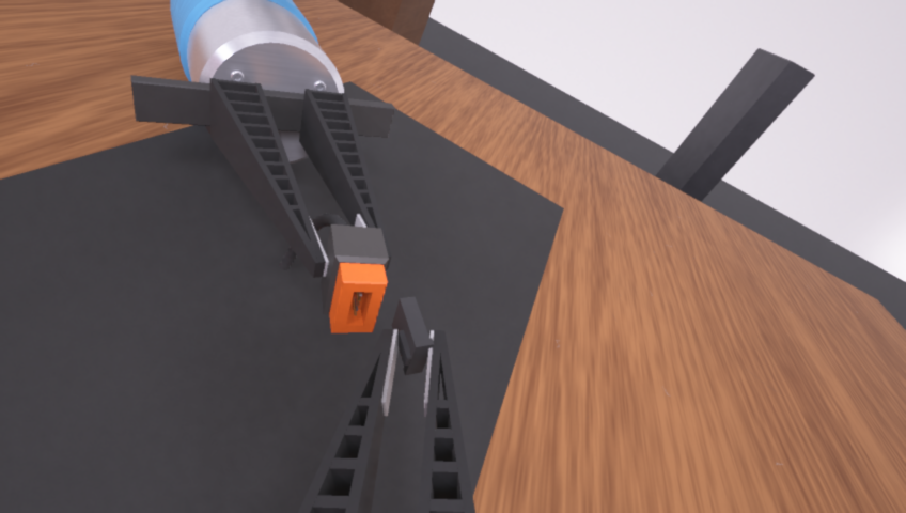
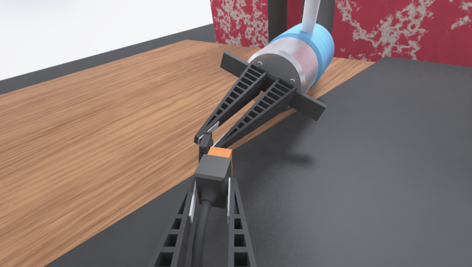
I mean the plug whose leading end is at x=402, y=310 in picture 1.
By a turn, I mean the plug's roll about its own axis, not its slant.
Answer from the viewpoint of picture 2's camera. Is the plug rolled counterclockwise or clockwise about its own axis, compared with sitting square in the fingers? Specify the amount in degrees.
16° counterclockwise

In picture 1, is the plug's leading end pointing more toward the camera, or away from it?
away

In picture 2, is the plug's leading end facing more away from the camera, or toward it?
toward
